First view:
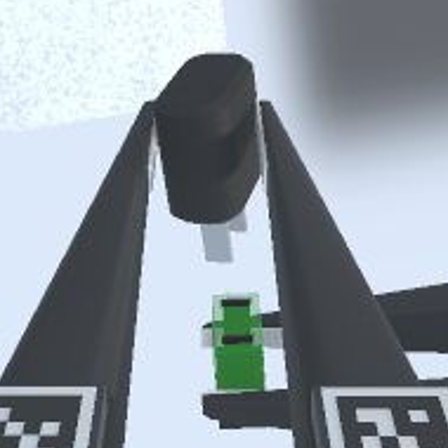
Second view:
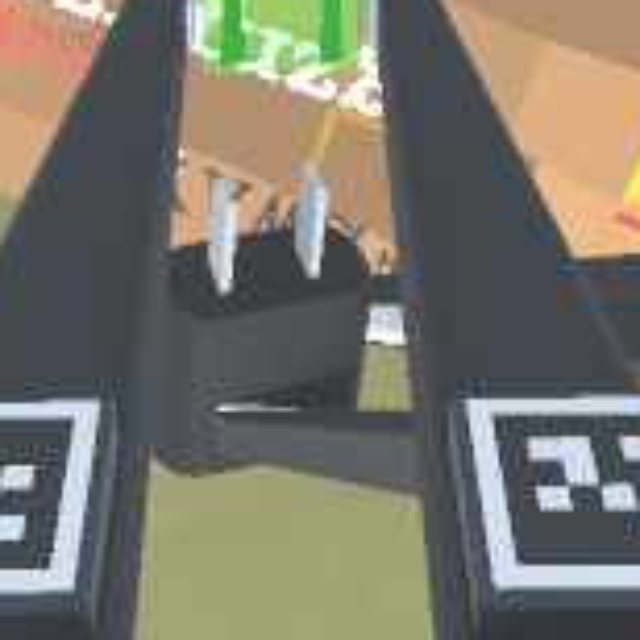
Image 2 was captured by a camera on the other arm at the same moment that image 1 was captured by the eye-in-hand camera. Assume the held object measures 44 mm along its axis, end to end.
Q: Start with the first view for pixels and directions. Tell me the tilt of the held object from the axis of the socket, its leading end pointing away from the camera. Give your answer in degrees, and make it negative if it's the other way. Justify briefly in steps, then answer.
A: If it were straight, the held object would be seen about 51° from end-on
It's seen about 56° from end-on
Its rear end leans 56 - 51 = 5° away from the camera, so its leading end points towards the camera
Answer: -5
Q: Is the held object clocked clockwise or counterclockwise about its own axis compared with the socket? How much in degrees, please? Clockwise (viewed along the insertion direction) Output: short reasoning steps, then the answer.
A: Across its leading end, its midline runs from [215, 244] to [240, 246]
Matched to the socket, that would run from [214, 247] to [240, 244]
So it's rolled about 18° clockwise
Answer: Clockwise, 18°
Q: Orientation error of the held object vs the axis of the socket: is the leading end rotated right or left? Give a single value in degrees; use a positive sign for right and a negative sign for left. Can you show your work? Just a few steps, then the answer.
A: Leading end at [227, 245]
30 mm back along its center line: [211, 135]
If it were straight, that would be at [220, 139]
The difference has a component of 8.5 px left
At about 4.39 px/mm, that's 8.5 / 4.39 = 1.9 mm
Its rear end leans asin(1.9 / 30) = 4° that way, so its leading end points right
Answer: 4
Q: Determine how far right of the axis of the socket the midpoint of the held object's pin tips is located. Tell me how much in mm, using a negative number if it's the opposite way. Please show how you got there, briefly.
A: Leading end at [227, 245], socket at [236, 320]
Gap along the axis ≈ 22.0 mm
Pushed straight in, it lands at [232, 316]
Its miss has a component of 3.8 px left
Scale that way ≈ 4.01 px/mm
Offset = 3.8 / 4.01 = 0.9 mm
Answer: -0.9
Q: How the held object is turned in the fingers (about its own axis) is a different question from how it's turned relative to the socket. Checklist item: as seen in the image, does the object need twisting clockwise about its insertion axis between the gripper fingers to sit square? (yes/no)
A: No
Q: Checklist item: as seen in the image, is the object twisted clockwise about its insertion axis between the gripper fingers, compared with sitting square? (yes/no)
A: Yes
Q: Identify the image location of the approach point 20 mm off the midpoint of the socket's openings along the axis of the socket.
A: [232, 256]
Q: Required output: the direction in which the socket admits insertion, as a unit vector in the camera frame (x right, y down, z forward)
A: [0.07, 0.90, 0.42]
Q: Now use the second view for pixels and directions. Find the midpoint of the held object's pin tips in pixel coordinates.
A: [270, 183]
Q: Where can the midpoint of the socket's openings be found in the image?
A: [281, 46]
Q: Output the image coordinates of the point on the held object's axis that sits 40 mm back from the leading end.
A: [250, 399]
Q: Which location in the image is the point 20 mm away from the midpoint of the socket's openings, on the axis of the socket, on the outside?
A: [282, 175]
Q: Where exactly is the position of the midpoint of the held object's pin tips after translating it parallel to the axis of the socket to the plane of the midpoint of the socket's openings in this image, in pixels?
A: [269, 42]
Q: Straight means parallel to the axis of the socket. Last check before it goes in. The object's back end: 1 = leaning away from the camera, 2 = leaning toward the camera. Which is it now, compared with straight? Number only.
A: 1
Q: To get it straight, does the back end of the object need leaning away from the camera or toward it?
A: Toward the camera
